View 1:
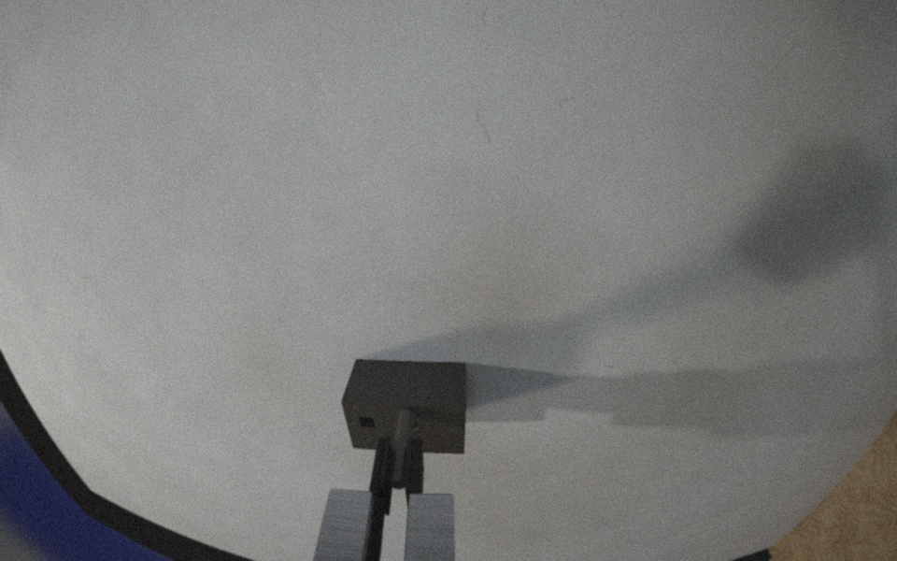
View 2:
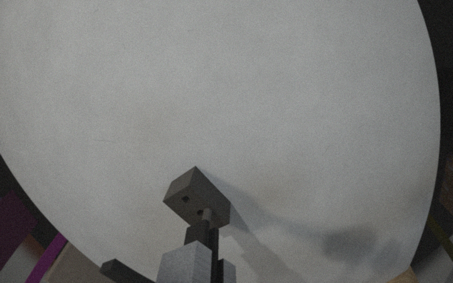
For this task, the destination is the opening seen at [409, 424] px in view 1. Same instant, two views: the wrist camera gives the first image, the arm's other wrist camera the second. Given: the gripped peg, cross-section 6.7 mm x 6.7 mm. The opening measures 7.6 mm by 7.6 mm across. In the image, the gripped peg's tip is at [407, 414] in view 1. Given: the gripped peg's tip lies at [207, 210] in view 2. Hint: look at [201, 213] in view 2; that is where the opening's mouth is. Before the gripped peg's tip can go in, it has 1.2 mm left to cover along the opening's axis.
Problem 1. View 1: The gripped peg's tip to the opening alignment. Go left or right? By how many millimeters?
right, 1.8 mm
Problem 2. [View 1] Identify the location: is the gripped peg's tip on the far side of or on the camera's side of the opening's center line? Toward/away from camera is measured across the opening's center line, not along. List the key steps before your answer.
View 1: tip at [407, 414], opening at [409, 424]
View 2: tip at [207, 210], opening at [201, 213]
Let g be the gap along the axis, d the offset away from view 1's camera, and s the offset to the right in view 1
s ≈ -1.8 mm
In view 1 it looks -4.3 mm out along the axis: 0.75 g + 0.66 d = -4.3
In view 2 it looks 4.8 mm across the axis (right is positive): -0.76 d + 0.65 s = 4.8
Solving: g = 1.2 mm, d = -7.9 mm
=> camera's side
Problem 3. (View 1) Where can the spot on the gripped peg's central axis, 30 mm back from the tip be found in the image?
[399, 472]
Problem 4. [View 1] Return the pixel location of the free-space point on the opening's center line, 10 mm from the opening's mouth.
[407, 442]
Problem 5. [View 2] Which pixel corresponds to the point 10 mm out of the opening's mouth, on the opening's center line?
[199, 221]
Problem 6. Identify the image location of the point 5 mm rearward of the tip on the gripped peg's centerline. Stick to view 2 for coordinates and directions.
[207, 214]
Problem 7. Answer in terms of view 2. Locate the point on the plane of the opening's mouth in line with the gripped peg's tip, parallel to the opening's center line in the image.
[208, 209]
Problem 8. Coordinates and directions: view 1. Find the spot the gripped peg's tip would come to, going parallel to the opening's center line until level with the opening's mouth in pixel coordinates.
[407, 412]
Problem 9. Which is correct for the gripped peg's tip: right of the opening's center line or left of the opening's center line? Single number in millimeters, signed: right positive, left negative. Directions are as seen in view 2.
+5.0
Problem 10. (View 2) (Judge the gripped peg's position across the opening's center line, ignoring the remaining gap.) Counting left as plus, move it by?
5.0 mm
